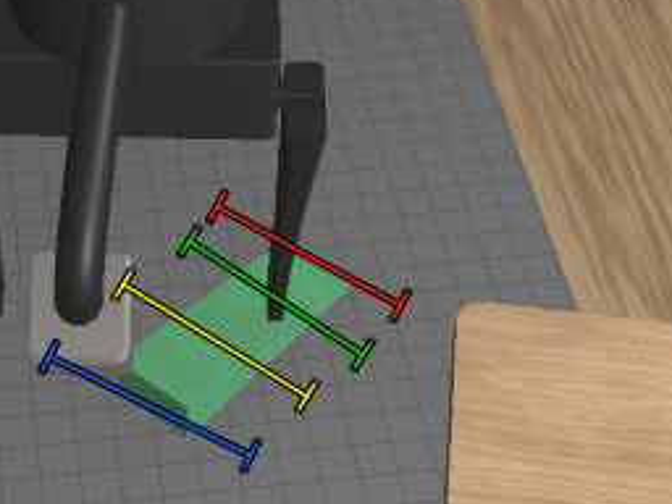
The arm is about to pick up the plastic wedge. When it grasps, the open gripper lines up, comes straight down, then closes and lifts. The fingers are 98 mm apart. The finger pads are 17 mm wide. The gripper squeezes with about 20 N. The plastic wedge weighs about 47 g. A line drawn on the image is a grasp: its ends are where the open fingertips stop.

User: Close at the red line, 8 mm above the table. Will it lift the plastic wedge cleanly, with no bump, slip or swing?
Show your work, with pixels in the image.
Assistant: Open fingertips: (217, 206) and (400, 305)
Way in: clear.
Between the pads: nothing. They close 3 mm short of it.
Answer: No.
